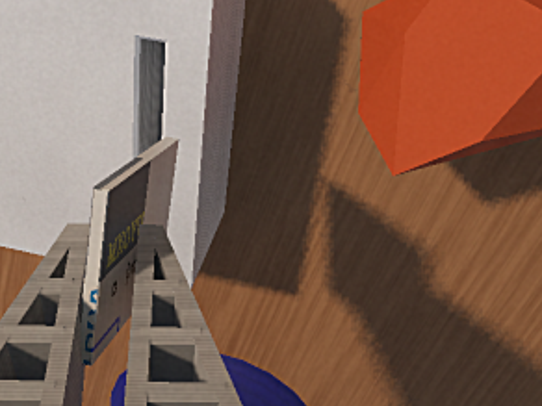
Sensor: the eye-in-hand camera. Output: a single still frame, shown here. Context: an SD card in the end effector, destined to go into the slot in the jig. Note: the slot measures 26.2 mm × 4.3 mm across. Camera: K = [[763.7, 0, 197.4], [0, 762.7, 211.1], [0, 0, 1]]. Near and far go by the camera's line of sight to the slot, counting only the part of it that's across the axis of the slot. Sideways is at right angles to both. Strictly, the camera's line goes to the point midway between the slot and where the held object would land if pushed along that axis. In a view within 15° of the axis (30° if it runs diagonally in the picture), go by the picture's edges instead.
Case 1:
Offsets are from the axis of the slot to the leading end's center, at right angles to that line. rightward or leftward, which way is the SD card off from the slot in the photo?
rightward

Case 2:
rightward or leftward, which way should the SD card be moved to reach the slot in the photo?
leftward

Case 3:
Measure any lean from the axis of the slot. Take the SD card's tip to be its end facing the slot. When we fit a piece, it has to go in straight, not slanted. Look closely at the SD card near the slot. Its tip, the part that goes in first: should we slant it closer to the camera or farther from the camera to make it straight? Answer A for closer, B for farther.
A

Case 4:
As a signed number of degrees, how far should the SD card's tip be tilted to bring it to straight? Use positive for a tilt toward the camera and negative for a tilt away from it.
+15°

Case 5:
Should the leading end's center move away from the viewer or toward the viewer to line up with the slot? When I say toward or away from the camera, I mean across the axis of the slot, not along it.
Toward
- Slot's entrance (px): (149, 115)
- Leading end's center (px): (163, 208)
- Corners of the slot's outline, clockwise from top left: (138, 39), (164, 44), (159, 183), (136, 178)
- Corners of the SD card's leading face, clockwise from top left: (166, 136), (179, 138), (161, 277), (149, 274)
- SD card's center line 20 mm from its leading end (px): (123, 248)
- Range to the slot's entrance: 12.9 cm
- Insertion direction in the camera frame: [0.26, -0.54, 0.80]
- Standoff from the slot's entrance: 11 mm
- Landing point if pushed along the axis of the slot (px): (181, 175)
